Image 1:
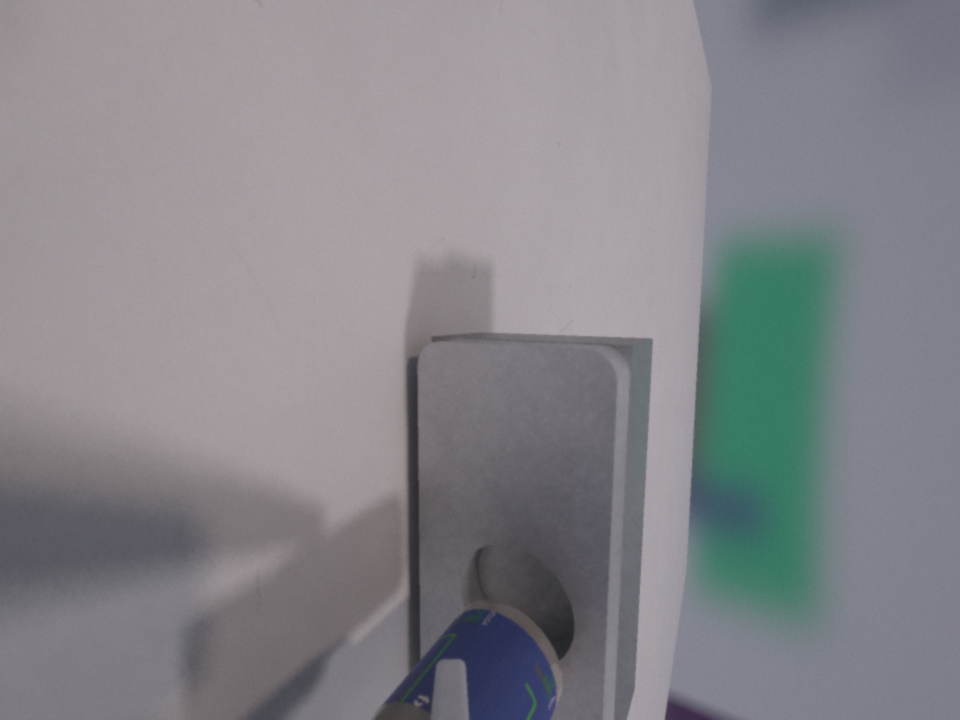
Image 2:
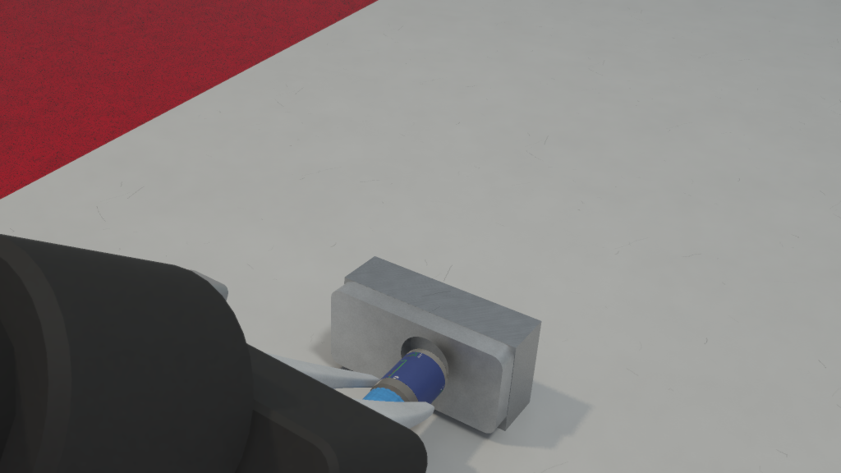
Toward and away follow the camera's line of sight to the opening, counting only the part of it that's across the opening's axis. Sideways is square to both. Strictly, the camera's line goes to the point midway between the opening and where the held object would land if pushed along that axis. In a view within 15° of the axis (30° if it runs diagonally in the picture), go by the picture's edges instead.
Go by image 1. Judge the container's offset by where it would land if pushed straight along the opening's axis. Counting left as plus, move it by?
4.2 mm
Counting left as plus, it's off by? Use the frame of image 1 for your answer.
-4.2 mm
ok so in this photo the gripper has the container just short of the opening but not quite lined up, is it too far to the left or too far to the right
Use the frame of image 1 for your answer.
too far to the right
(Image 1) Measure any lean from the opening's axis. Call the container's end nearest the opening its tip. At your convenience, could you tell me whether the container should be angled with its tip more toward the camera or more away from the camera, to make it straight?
Away
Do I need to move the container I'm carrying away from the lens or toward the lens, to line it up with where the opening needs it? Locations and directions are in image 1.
I need to move it toward the lens.
